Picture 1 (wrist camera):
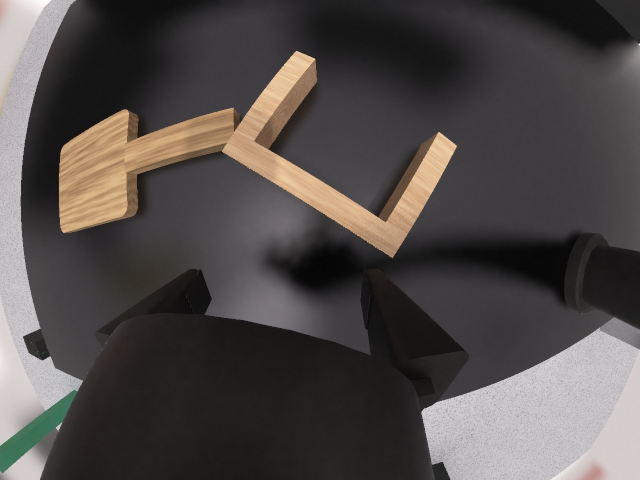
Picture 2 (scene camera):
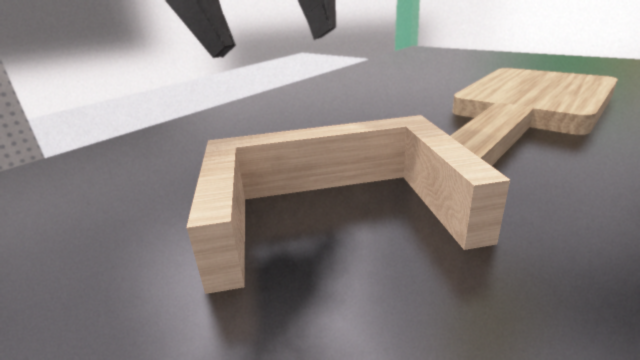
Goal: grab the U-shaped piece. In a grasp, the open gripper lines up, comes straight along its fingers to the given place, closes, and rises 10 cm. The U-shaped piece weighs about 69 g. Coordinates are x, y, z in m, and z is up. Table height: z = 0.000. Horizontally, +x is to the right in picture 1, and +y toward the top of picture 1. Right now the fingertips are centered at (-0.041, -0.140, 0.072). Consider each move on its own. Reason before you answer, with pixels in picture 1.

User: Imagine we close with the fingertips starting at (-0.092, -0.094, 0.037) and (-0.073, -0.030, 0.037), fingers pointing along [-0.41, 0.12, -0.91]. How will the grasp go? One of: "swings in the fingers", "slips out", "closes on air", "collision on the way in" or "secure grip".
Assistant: Open fingertips: (205, 189) and (241, 85)
Their height above the table: 0.037 m
Way in: clear.
Between the pads: nothing. They close 0.003 m short of it.
Answer: closes on air

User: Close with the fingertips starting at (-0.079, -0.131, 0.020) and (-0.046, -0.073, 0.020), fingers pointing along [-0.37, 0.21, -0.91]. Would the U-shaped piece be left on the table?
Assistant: Open fingertips: (235, 248) and (286, 154)
Their height above the table: 0.020 m
Way in: clear.
The fingers overlap it by 0.016 m from their tips.
Width at the pads: 0.018 m
Once gripped, the pads press on it head-on.
Weight: about 69 g
Center of mass: (331, 163)
The pads can hold that.
Answer: No.

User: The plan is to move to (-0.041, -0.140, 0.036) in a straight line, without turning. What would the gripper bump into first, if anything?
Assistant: Path of the gripper's tip: (280, 286) to (291, 269)
Height above the table: 0.072 m to 0.036 m
Nothing is in the way.
Answer: Nothing

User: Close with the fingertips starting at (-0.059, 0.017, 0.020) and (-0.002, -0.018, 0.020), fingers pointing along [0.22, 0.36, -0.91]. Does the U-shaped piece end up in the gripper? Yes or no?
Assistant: Open fingertips: (273, 43) and (355, 79)
Their height above the table: 0.020 m
Way in: clear.
The fingers overlap it by 0.016 m from their tips.
Width at the pads: 0.014 m
Once gripped, the pads press on it head-on.
Weight: about 69 g
Center of mass: (331, 163)
The pads can hold that.
Answer: Yes

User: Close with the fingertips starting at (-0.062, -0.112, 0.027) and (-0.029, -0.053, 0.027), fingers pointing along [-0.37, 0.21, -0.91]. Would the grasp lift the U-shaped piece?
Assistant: Open fingertips: (258, 217) and (314, 120)
Their height above the table: 0.027 m
Way in: clear.
The fingers overlap it by 0.008 m from their tips.
Width at the pads: 0.015 m
Once gripped, the pads press on it head-on.
Weight: about 69 g
Center of mass: (331, 163)
The pads can hold that.
Answer: Yes
